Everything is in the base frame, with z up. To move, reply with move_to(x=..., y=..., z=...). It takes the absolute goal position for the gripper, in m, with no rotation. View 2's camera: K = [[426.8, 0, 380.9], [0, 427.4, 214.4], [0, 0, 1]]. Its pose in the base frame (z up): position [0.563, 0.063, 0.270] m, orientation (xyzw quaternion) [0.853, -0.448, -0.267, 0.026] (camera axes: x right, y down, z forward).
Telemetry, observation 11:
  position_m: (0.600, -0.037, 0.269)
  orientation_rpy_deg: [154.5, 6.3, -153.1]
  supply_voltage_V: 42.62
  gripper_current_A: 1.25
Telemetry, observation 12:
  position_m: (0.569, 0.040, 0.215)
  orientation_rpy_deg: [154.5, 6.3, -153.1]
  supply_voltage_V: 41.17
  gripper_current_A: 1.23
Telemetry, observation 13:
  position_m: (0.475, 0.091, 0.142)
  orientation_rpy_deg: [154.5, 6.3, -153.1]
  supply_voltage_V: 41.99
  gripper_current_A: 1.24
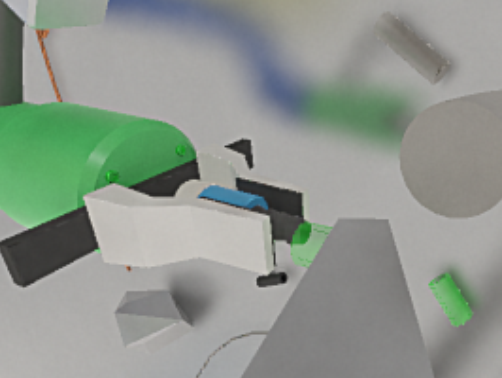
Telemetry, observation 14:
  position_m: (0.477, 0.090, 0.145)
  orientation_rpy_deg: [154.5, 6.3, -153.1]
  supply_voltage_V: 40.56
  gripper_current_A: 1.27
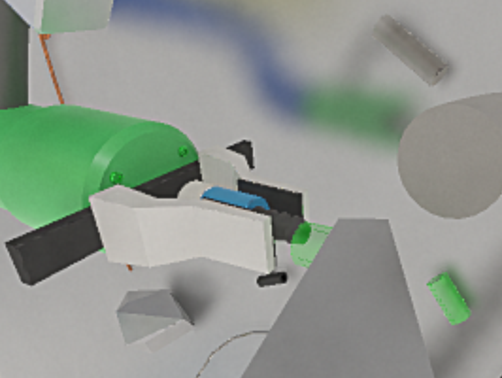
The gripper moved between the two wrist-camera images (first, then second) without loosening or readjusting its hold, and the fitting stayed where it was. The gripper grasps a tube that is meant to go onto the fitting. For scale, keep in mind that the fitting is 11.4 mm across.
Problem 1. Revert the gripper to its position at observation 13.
move_to(x=0.475, y=0.091, z=0.142)
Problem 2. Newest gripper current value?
1.27 A
